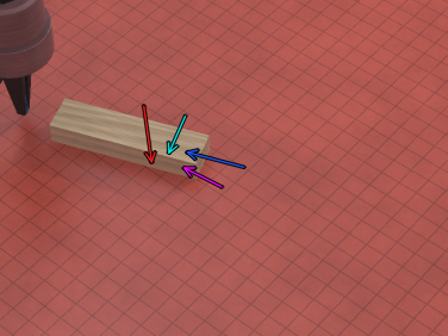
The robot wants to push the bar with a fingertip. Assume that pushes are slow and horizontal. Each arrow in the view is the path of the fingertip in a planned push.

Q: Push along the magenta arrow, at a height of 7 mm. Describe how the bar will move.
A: It slides along with almost no turn.

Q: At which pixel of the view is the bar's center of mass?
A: (129, 138)

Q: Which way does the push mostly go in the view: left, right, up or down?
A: left

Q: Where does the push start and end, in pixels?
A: From (221, 187) to (184, 167)
